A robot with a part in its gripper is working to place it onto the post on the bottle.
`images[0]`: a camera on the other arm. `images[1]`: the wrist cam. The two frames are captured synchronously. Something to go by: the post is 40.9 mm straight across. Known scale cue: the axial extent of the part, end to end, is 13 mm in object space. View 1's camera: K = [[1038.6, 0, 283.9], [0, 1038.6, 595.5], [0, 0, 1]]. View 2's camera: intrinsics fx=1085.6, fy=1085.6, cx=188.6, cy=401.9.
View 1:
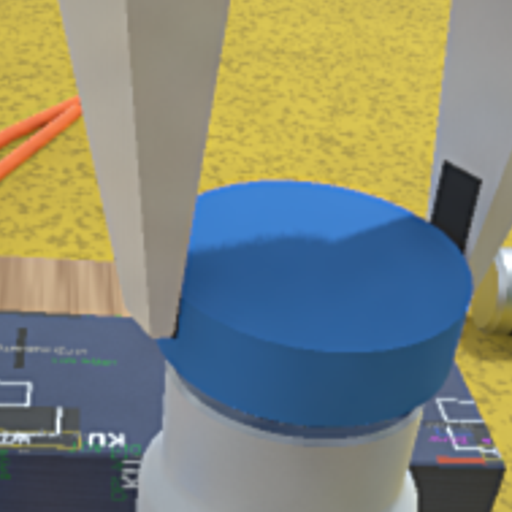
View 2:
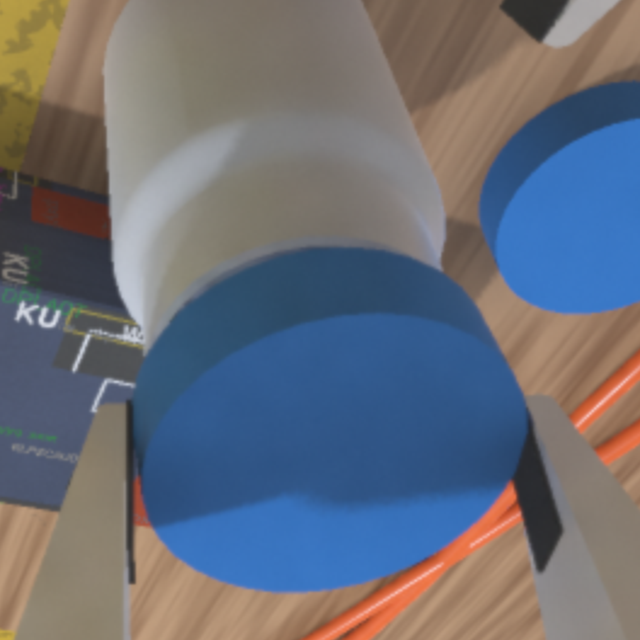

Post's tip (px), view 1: [298, 366]
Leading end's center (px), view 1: [304, 332]
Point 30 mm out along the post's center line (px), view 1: [329, 173]
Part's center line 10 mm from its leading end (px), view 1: [313, 273]
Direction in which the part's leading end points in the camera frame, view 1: [-0.12, 0.67, 0.74]
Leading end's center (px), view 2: [312, 398]
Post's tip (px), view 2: [304, 366]
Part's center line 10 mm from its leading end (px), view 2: [330, 454]
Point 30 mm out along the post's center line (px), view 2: [346, 556]
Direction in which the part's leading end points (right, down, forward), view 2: [-0.13, -0.67, 0.73]
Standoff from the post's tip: 0.0060 m
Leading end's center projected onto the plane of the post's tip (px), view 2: [305, 365]
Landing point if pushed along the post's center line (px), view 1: [298, 367]

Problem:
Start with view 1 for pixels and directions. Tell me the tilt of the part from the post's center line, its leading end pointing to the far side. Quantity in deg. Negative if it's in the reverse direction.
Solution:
5

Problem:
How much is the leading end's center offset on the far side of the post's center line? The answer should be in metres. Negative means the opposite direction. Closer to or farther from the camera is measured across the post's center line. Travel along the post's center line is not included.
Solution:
-0.0002
